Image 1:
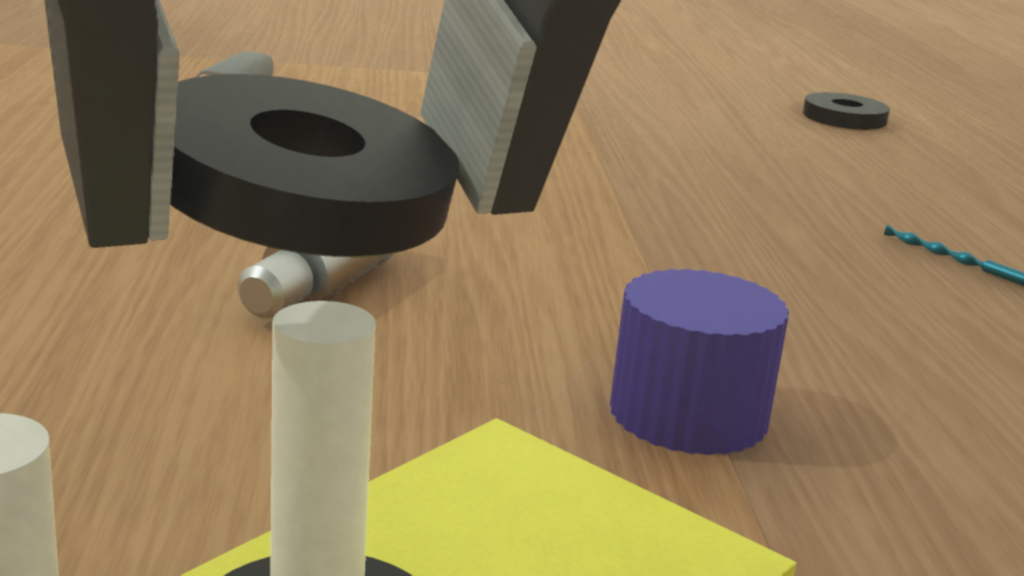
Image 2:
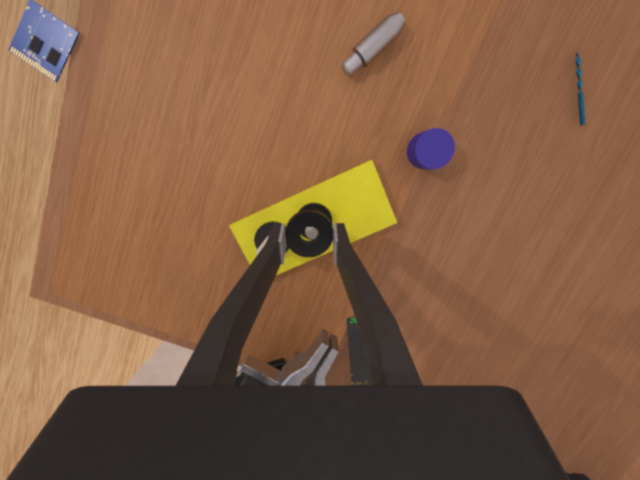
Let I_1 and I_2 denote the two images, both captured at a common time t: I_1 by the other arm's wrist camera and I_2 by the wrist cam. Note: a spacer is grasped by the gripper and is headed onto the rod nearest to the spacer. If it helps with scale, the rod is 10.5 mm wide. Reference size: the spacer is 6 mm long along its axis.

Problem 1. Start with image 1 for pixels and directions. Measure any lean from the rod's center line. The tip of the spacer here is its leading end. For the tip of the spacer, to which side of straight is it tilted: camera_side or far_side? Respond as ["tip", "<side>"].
["tip", "far_side"]
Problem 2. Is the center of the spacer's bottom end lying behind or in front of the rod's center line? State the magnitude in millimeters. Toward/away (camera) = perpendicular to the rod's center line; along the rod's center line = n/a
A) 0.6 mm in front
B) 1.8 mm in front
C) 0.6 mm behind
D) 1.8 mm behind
D
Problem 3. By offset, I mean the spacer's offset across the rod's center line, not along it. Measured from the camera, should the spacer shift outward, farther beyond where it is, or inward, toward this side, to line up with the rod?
Inward
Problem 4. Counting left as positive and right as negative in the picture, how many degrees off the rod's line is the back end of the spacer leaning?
-9°
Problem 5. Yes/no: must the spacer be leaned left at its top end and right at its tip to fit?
yes
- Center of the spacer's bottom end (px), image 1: (298, 186)
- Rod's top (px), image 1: (324, 321)
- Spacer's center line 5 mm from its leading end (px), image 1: (307, 139)
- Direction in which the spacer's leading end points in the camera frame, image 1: [-0.24, 0.87, 0.44]
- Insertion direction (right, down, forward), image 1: [-0.08, 0.92, 0.39]
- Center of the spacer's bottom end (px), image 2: (308, 232)
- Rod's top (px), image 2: (312, 231)
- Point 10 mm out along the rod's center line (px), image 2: (312, 234)
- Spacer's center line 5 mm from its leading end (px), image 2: (309, 235)
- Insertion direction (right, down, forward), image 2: [0.00, -0.23, 0.97]
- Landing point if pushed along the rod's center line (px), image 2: (309, 228)
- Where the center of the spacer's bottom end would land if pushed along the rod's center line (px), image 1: (296, 313)
